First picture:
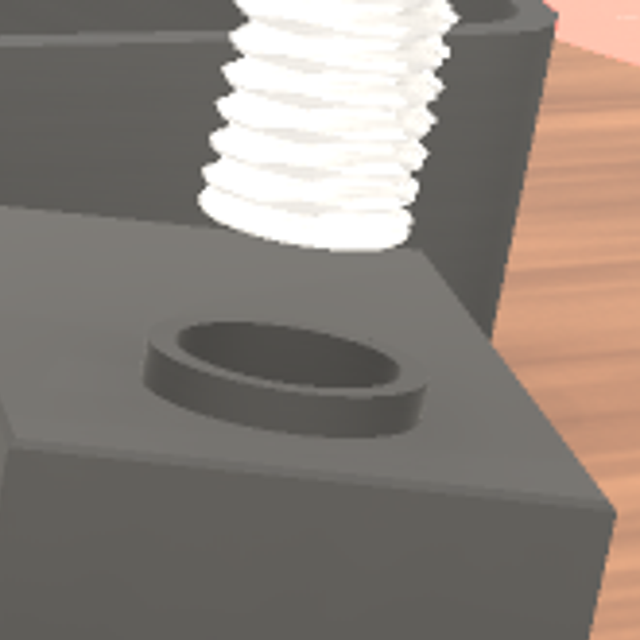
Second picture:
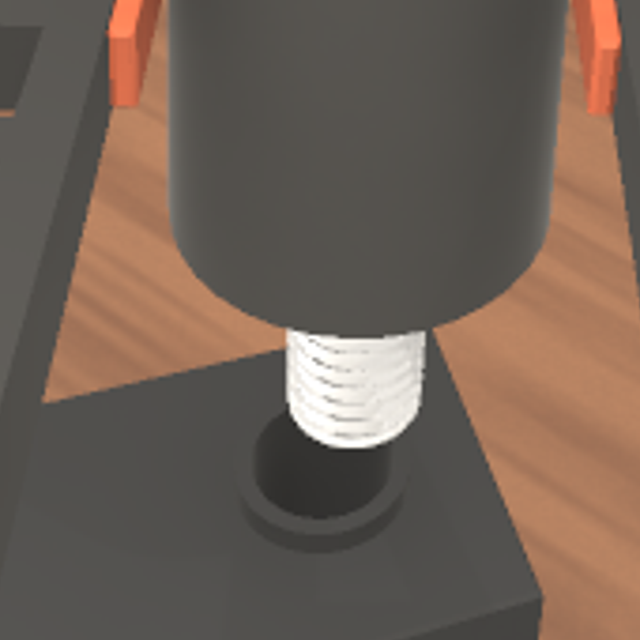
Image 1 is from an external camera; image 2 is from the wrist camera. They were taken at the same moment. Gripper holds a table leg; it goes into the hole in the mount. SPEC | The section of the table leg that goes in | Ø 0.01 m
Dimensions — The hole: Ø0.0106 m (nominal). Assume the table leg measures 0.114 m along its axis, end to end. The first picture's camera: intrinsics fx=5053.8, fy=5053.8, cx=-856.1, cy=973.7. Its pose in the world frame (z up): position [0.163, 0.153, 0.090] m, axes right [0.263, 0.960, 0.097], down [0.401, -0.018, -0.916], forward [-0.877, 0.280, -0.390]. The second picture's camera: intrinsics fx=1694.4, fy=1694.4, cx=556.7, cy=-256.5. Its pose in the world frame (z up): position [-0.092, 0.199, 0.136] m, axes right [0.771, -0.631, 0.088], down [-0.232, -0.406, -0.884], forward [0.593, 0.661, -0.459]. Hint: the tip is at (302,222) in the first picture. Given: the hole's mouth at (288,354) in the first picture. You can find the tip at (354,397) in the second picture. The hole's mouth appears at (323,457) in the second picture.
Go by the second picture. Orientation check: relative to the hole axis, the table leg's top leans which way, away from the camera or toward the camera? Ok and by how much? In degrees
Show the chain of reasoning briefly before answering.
If it were straight, the table leg would be seen about 41° from end-on
It's seen about 42° from end-on
Its top leans 42 - 41 = 1° away from the camera, so its tip points toward the camera
So: away, 1 deg
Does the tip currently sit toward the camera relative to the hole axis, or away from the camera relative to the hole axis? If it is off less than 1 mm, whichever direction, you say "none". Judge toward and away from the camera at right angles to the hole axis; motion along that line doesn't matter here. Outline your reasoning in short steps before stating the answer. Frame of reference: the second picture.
The second picture: tip at (354,397), hole at (323,457)
The first picture: tip at (302,222), hole at (288,354)
Let g be the gap along the axis, d the offset away from the second picture's camera, and s the offset to the right in the second picture
s ≈ 2.1 mm
In the second picture it looks 4.0 mm out along the axis: 0.64 g + 0.77 d - 0.01 s = 4.0
In the first picture it looks 6.0 mm out along the axis: 0.97 g - 0.02 d - 0.25 s = 6.0
Solving: g = 6.7 mm, d = -0.4 mm
So: none
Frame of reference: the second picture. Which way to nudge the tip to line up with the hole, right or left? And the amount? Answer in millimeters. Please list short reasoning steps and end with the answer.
Tip at (354,397), hole at (323,457)
Gap along the axis ≈ 6.8 mm
Pushed straight in, it lands at (351,461)
Its miss has a component of 28.6 px right
Scale that way ≈ 13.42 px/mm
Offset = 28.6 / 13.42 = 2.1 mm
So: left, 2.1 mm
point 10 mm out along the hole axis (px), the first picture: (328,146)
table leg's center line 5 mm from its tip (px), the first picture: (324,117)
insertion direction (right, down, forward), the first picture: [-0.10, 0.92, 0.39]
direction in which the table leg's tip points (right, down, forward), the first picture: [-0.11, 0.91, 0.39]
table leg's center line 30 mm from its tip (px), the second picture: (367,66)
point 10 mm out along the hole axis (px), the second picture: (326,362)
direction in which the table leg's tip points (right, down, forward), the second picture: [-0.08, 0.89, 0.44]
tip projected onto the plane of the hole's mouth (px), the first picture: (275,363)
